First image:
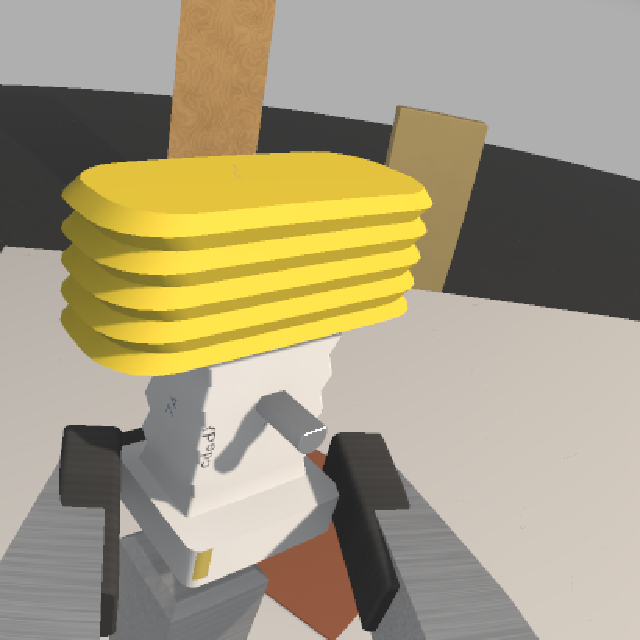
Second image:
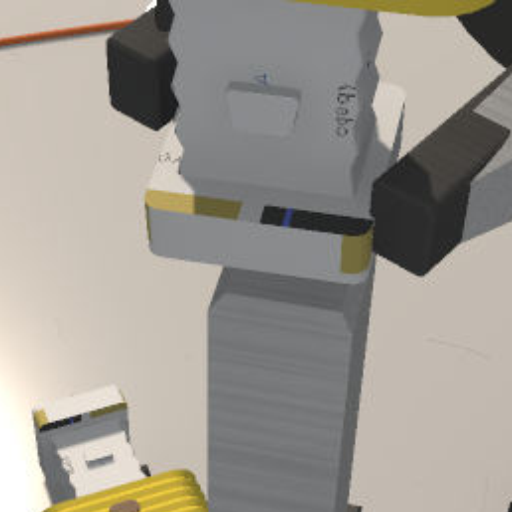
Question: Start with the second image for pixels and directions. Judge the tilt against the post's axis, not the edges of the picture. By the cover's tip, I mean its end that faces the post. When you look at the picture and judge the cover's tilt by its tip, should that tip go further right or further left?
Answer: The tip should go further left.

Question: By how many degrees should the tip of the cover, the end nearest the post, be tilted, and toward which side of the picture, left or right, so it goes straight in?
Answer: 1.8° to the left

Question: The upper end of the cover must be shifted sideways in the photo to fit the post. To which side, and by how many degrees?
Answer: Right, 1.8°

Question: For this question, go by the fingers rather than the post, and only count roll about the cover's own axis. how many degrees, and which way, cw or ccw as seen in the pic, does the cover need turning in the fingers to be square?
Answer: 26.9° cw

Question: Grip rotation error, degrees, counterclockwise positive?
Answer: +26.9°

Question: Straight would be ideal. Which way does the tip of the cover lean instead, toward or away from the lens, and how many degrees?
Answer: Away from the lens, 3.5°

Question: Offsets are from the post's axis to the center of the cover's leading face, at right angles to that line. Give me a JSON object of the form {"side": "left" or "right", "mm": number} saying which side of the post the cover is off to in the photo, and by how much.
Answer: {"side": "left", "mm": 2.7}
